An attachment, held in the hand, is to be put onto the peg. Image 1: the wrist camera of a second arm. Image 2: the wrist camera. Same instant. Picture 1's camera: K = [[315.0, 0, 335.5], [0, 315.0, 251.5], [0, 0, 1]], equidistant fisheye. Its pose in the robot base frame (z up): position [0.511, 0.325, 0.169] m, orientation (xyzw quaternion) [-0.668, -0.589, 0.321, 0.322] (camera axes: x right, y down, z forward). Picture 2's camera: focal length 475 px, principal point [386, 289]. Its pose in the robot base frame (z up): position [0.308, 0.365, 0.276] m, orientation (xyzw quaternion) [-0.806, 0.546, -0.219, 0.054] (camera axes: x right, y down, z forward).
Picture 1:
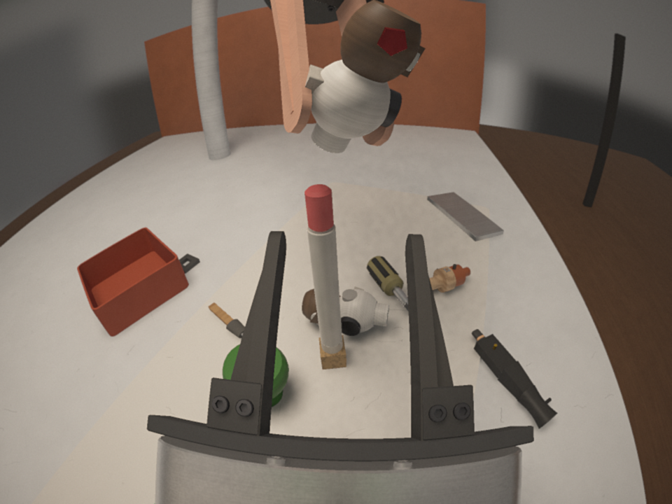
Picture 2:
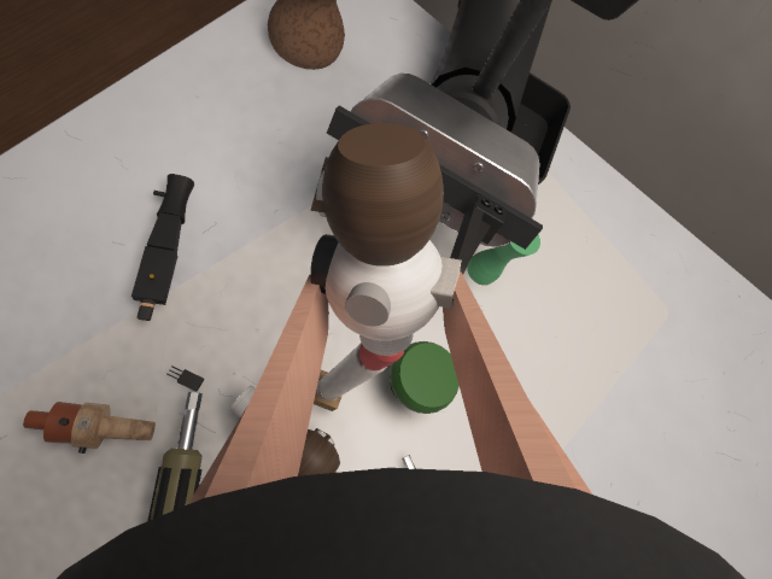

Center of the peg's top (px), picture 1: [317, 188]
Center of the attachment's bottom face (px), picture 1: [328, 141]
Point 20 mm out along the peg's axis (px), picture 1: [314, 150]
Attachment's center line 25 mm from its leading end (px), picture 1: [349, 99]
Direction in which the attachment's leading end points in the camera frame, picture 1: [-0.39, 0.56, 0.73]
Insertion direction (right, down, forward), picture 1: [0.05, 0.81, 0.59]
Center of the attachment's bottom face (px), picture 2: [386, 334]
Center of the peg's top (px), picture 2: [389, 343]
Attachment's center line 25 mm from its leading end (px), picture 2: [385, 281]
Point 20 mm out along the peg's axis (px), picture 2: [407, 330]
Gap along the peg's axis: 22.2 mm
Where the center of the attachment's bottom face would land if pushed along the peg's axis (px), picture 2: [369, 348]
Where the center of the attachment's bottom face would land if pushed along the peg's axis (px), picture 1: [330, 183]
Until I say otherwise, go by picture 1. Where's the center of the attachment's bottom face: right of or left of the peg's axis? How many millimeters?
6.8 mm right
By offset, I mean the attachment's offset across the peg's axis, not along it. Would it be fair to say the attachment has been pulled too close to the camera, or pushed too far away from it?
pushed
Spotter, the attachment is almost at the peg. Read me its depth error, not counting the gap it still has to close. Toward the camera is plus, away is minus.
-5.3 mm
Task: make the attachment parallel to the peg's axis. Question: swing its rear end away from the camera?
Yes
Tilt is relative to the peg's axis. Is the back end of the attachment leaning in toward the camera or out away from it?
toward
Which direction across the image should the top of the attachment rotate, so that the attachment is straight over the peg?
Left
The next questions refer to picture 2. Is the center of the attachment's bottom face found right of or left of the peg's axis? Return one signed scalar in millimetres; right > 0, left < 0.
-8.2
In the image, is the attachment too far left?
Yes
